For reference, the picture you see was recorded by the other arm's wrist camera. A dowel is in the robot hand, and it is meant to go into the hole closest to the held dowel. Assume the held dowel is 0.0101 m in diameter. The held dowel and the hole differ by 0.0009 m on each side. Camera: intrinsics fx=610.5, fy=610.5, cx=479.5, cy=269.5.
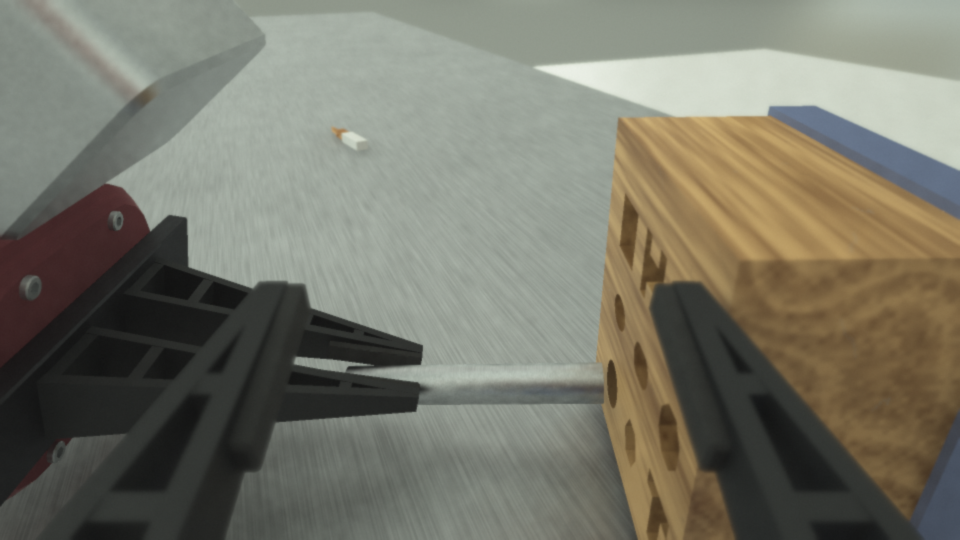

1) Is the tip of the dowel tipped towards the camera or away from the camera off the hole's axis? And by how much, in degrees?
6° towards
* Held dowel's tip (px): (602, 382)
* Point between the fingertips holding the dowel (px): (419, 376)
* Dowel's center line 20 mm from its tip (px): (521, 383)
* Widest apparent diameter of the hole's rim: 49 px
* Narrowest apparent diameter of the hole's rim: 10 px
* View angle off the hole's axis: 78°
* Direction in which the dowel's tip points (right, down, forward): [0.99, -0.03, -0.11]
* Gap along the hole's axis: 2.4 mm
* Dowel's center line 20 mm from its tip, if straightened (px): (521, 383)
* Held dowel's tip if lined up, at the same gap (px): (602, 383)
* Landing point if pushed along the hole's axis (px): (611, 382)
